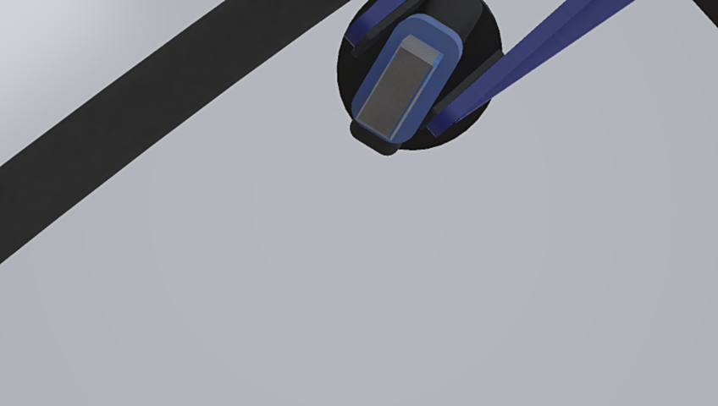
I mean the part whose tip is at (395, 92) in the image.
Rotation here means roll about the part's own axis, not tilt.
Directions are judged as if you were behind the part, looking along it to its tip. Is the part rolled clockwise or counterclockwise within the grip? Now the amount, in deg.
clockwise, 16 degrees
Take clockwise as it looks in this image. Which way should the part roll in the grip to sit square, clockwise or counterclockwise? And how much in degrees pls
clockwise, 16 degrees
